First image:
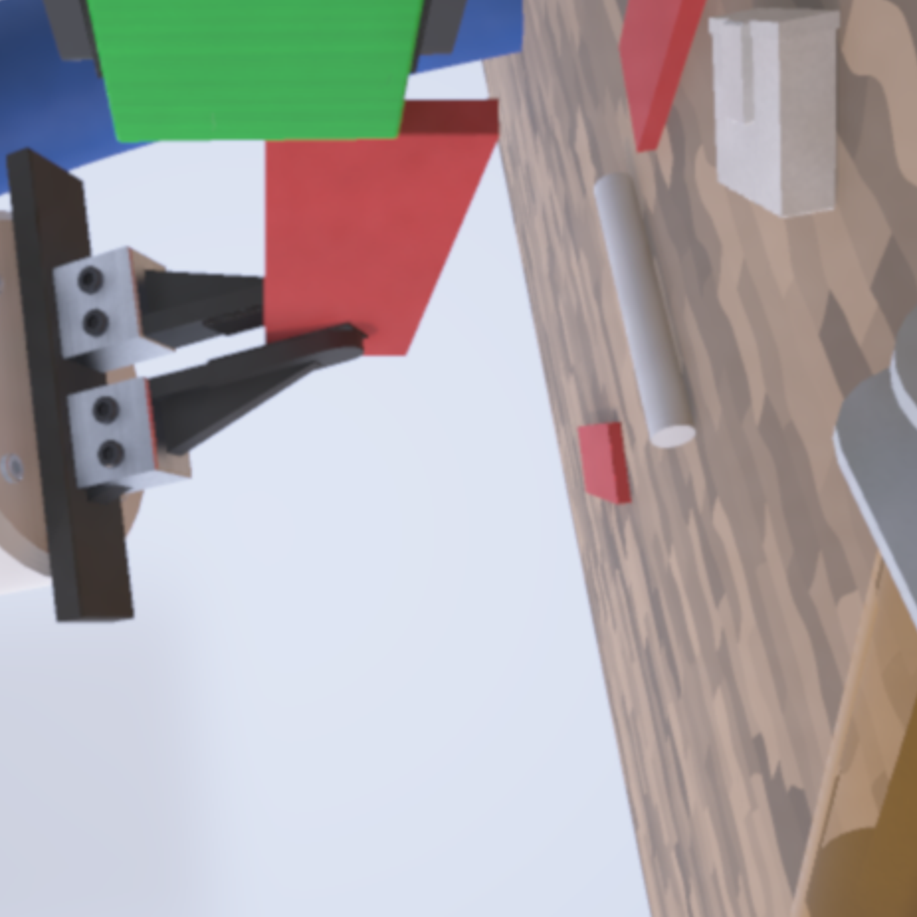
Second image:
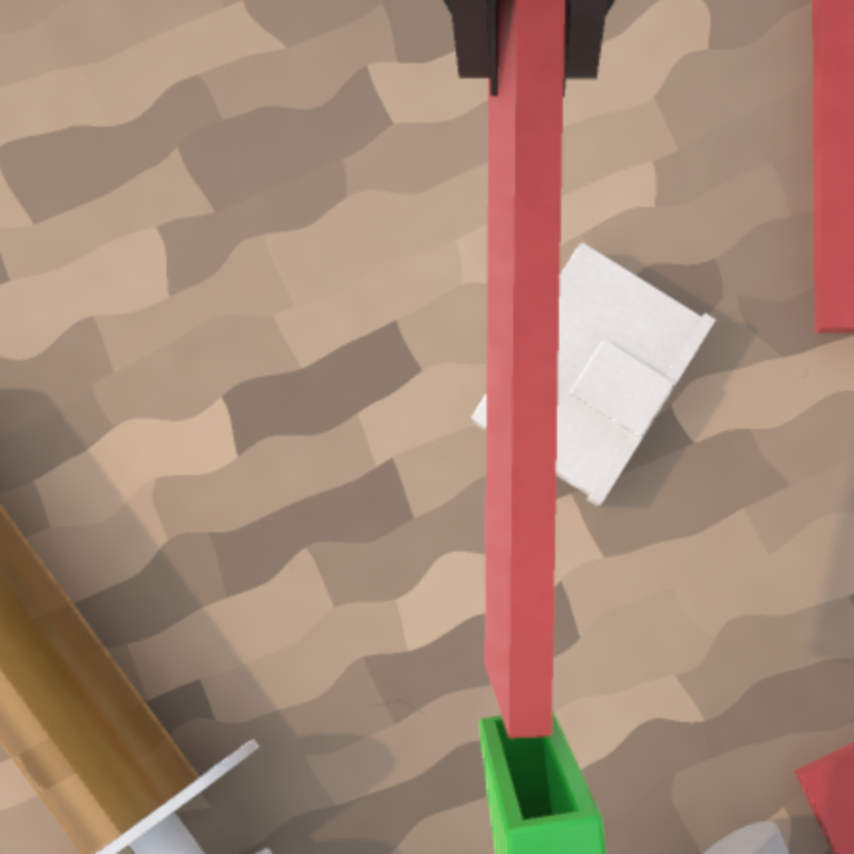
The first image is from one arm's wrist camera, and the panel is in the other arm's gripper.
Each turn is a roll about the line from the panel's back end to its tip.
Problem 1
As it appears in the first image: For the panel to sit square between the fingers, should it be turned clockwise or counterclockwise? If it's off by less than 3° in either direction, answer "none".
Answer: Counterclockwise

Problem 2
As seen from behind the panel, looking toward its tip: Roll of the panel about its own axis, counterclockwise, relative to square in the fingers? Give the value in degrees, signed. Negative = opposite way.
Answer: 7.4

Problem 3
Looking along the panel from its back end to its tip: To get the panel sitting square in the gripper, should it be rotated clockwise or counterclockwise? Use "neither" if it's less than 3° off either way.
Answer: Clockwise
